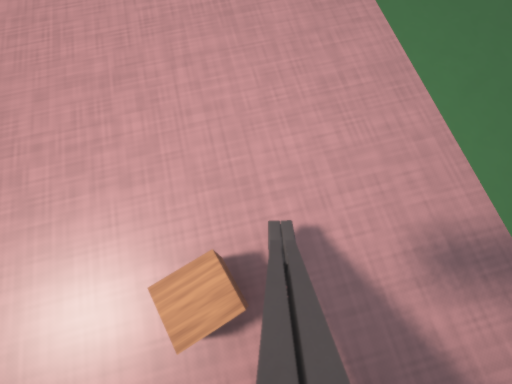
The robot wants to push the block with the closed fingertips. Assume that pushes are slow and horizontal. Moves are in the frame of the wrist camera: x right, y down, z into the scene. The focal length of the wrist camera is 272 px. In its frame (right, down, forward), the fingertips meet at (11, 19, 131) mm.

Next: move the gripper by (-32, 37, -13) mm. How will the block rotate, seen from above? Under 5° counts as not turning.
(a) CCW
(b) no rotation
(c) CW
c

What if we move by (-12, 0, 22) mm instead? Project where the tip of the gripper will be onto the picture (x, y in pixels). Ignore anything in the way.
(254, 225)

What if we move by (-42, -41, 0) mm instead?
(191, 146)

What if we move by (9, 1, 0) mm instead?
(298, 232)

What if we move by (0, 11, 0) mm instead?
(279, 253)
